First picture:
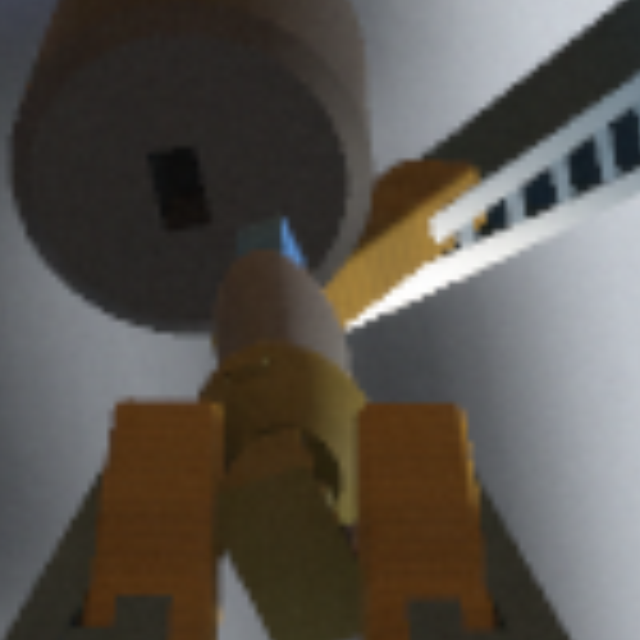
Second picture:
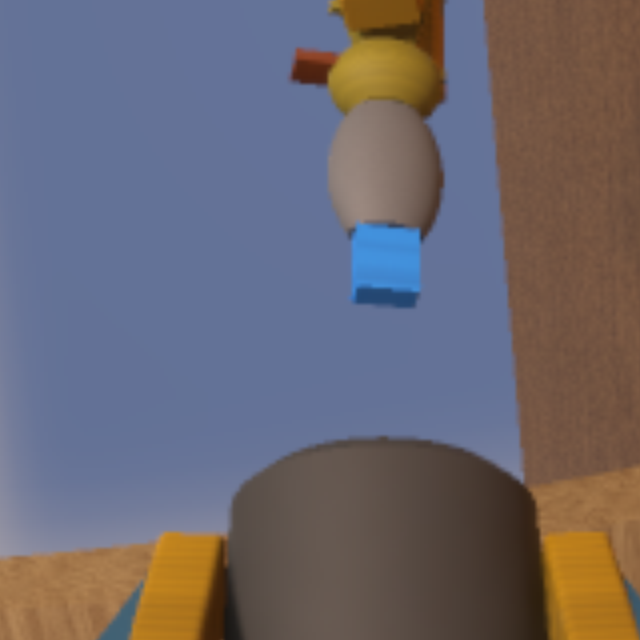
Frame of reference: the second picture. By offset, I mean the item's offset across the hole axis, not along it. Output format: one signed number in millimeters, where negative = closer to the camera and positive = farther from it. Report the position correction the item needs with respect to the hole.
10
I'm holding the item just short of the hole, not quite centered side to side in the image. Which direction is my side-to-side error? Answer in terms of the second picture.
Rightward.
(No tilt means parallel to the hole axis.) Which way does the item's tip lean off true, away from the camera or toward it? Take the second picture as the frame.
Away
